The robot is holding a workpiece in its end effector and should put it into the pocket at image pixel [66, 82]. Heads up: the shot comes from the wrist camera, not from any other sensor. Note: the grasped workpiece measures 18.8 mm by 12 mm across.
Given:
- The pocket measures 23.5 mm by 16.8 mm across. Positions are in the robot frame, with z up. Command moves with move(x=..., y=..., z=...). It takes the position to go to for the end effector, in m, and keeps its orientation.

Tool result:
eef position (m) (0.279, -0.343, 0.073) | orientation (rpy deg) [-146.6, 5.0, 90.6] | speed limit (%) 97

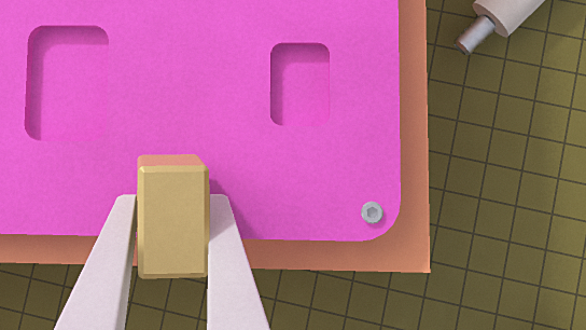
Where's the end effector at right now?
(0.279, -0.343, 0.073)
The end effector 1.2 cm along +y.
move(x=0.279, y=-0.331, z=0.073)
